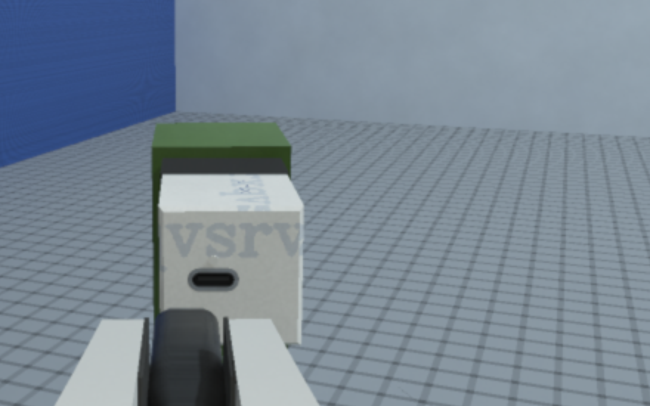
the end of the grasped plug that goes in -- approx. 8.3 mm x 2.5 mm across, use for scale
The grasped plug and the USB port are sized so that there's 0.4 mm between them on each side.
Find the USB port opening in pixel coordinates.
(213, 279)
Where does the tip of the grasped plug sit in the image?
(186, 313)
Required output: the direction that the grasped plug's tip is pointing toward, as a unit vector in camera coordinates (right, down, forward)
[0.00, -0.17, 0.99]
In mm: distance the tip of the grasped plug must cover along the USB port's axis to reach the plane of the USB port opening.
21.5 mm
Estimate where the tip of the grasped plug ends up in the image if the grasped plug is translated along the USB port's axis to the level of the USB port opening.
(186, 276)
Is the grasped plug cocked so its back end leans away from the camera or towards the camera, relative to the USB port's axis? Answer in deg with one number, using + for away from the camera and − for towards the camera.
0
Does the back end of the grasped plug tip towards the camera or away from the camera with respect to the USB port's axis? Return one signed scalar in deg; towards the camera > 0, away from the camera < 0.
0
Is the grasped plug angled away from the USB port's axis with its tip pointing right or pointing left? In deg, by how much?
0°
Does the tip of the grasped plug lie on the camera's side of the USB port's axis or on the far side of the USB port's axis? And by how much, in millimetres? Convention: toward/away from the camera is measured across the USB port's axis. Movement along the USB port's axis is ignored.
0.9 mm to the camera's side
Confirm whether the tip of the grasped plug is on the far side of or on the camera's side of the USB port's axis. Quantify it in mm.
0.9 mm to the camera's side
